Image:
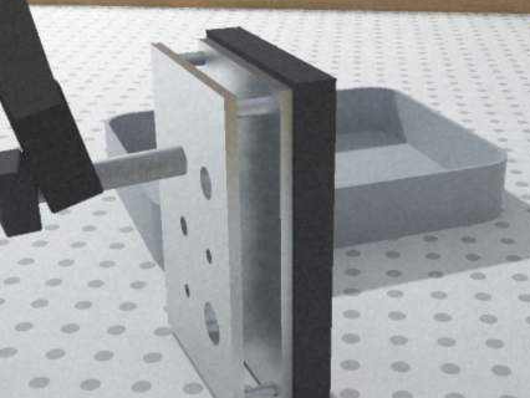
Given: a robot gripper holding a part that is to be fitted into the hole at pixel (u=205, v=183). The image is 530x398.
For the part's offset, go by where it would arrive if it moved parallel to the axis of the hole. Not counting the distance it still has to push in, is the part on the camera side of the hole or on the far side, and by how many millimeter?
On the camera side, 11 mm.
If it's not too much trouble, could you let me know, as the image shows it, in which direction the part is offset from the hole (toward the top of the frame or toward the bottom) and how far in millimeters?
Toward the top of the frame, 8 mm
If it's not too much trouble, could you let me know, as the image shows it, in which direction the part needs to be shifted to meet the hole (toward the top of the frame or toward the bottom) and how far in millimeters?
Toward the bottom of the frame, 8 mm
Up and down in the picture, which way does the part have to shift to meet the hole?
Down
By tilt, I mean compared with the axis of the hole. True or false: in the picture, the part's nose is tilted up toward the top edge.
True
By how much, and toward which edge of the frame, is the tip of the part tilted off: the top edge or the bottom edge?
2.0° toward the top edge
